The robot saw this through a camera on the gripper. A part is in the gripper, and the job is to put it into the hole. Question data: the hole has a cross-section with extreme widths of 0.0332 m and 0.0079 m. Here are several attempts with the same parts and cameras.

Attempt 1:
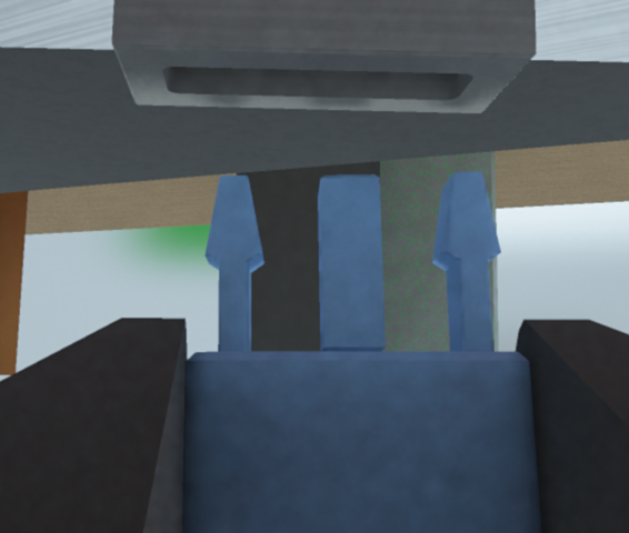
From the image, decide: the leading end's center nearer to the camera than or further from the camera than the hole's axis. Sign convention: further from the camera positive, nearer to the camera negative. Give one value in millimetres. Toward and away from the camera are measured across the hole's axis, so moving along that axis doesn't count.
+6.1

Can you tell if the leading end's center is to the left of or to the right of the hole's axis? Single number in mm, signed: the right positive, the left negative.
+3.8

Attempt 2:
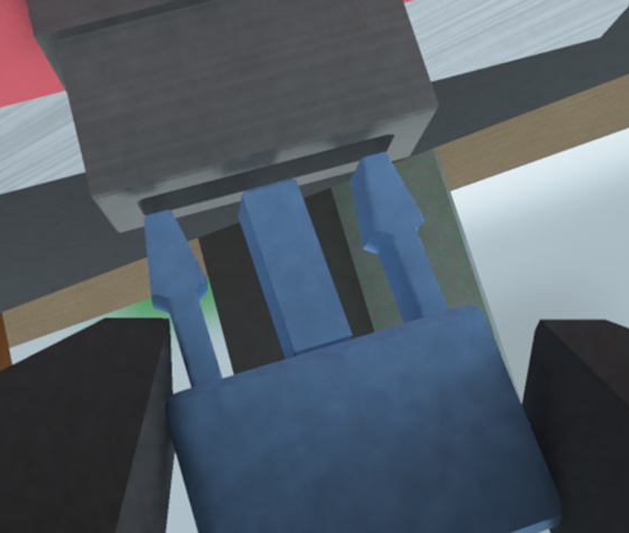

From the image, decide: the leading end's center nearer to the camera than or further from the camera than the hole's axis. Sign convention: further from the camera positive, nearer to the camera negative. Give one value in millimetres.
-6.8

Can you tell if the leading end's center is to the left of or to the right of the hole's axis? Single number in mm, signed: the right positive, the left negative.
-0.7

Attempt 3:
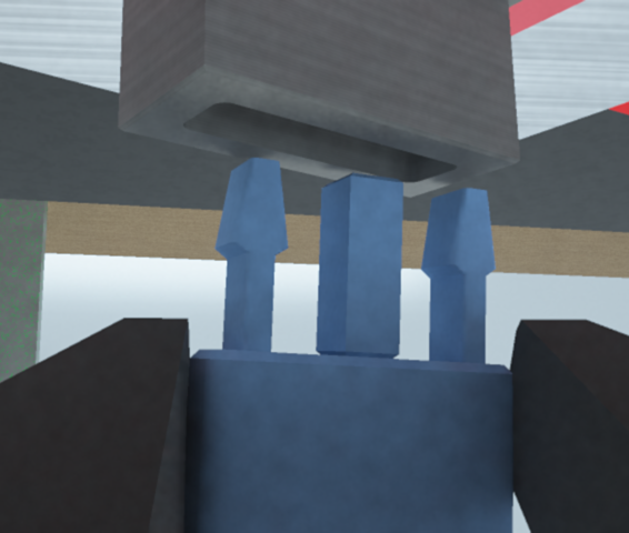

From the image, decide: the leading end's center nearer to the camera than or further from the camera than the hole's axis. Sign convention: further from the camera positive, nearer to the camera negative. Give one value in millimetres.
+5.4

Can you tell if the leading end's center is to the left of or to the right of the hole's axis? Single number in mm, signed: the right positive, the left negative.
+3.3

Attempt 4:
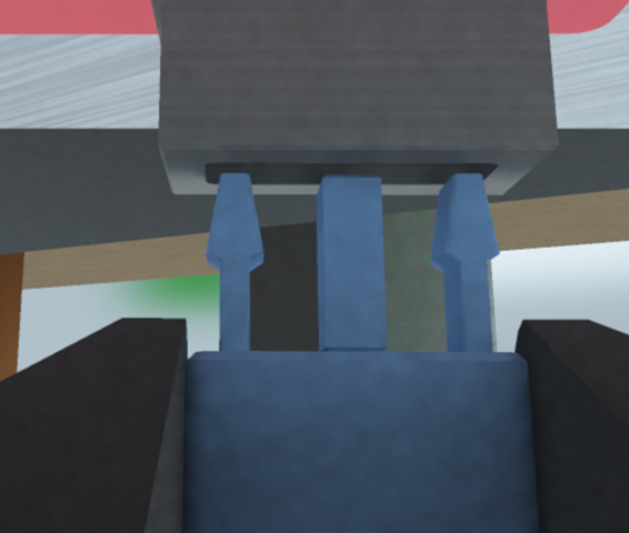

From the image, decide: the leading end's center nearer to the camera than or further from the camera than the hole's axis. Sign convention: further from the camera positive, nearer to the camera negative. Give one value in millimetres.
0.0

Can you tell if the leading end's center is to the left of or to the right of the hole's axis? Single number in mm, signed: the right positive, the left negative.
0.0

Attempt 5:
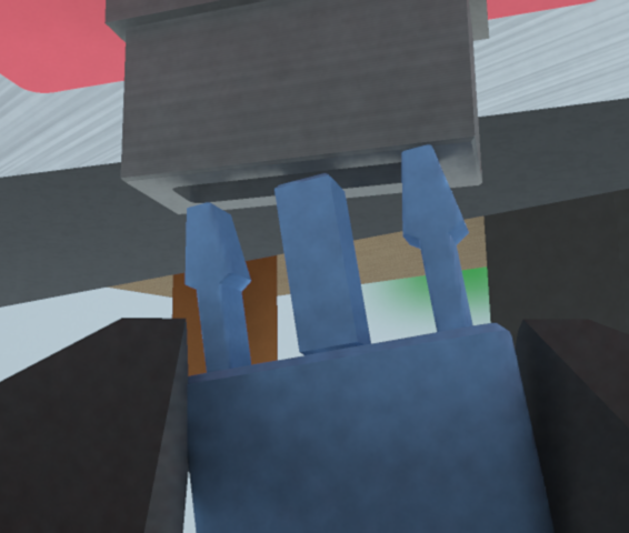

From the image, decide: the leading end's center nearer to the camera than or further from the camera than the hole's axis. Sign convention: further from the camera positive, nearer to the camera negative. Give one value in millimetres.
-5.7

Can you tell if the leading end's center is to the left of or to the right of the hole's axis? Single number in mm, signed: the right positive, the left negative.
+0.9

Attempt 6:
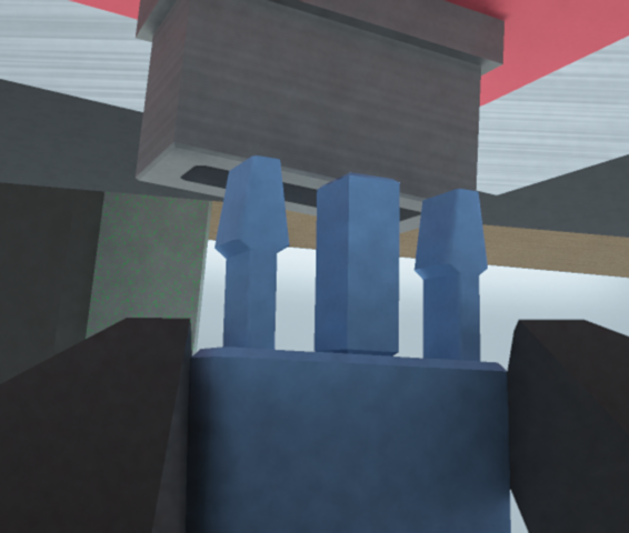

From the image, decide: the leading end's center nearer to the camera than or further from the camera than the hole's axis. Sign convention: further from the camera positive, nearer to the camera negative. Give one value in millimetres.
-13.2

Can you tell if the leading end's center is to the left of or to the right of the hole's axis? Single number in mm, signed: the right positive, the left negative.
+6.3

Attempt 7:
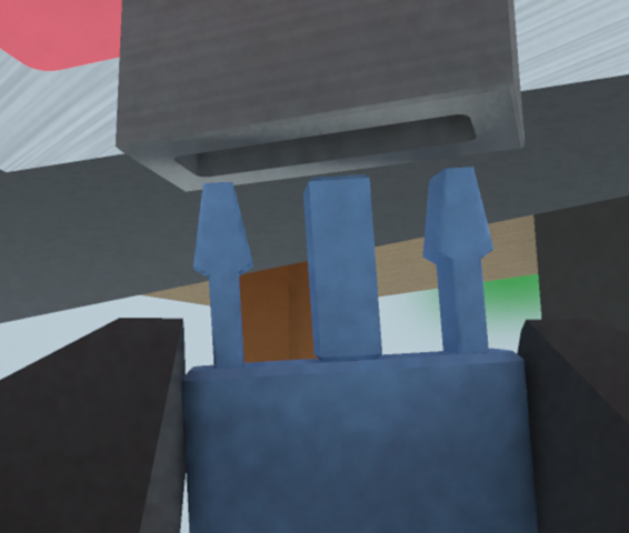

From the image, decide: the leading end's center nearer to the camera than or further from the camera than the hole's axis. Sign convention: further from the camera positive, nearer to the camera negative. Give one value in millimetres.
+1.5

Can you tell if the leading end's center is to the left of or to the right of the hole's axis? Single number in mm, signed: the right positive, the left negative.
+1.8
